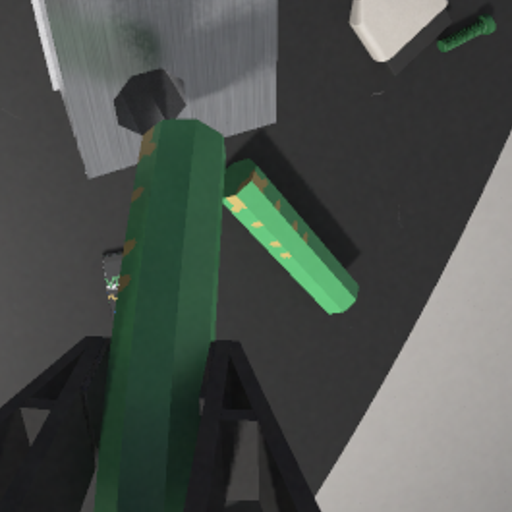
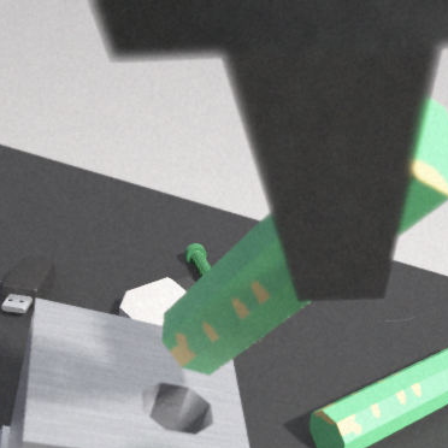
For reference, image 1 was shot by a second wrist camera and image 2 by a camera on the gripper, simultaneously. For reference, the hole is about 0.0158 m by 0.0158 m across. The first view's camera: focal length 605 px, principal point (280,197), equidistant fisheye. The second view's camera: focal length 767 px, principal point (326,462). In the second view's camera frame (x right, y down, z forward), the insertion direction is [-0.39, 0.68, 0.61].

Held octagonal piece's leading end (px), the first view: (184,145)
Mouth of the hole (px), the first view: (150,102)
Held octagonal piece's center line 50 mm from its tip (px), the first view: (158,404)
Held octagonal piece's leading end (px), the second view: (196,337)
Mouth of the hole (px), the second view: (178,407)
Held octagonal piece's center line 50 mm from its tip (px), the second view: (346,213)
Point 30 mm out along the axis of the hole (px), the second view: (219,297)
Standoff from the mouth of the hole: 18 mm
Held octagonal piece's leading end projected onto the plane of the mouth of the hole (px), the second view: (173,402)
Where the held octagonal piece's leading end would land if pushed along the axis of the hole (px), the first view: (157,96)
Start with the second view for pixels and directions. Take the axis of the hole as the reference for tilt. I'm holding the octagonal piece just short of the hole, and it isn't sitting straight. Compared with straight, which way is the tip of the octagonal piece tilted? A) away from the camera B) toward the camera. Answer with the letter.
A
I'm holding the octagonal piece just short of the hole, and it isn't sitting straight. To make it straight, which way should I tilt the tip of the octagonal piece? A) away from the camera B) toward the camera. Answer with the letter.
B
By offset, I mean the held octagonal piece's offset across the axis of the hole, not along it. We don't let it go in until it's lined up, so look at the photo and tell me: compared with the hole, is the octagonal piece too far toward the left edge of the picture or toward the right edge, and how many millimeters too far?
Toward the left edge, 1 mm
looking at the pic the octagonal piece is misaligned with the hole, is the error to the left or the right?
to the left
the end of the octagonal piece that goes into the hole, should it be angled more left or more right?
right
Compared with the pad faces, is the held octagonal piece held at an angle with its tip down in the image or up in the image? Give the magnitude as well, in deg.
0°
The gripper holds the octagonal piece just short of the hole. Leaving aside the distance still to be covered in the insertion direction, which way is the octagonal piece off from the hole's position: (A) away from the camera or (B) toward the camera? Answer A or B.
A
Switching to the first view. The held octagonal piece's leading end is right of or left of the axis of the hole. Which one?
Right
